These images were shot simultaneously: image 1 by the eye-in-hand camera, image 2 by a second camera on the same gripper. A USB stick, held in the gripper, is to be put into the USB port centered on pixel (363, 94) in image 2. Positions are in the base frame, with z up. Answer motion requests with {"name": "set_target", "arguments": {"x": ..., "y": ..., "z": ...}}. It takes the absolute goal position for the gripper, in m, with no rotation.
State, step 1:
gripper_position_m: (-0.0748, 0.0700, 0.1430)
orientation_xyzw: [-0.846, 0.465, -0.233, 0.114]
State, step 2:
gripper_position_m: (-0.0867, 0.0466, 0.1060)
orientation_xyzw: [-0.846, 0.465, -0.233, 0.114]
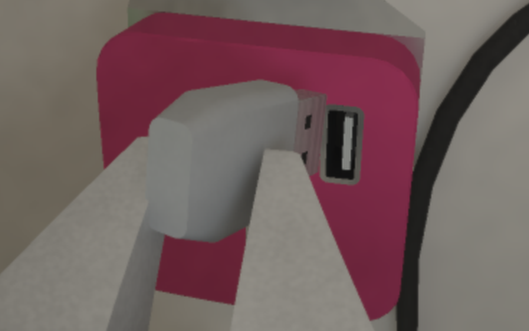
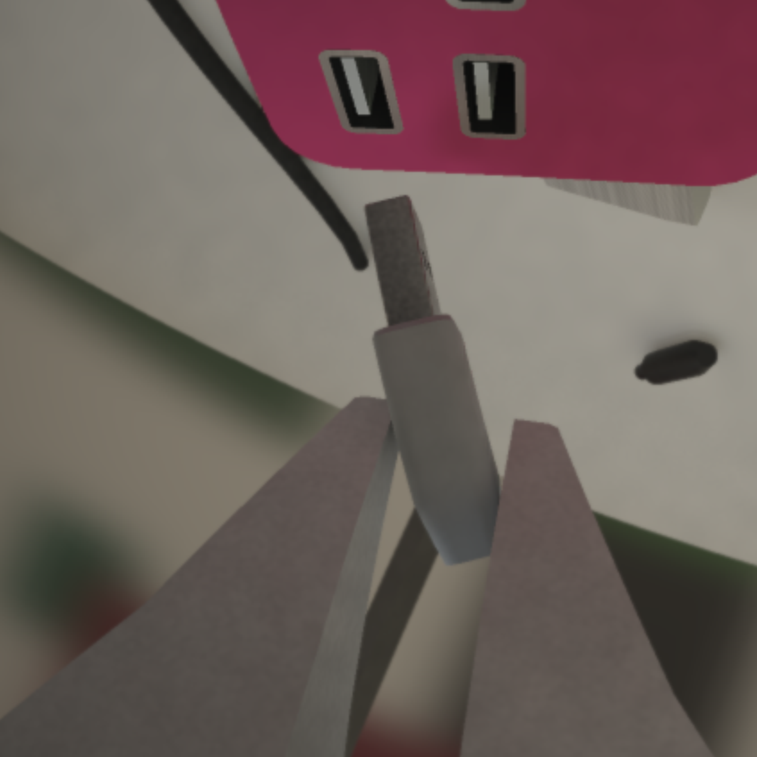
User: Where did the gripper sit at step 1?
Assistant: (-0.0748, 0.0700, 0.1430)
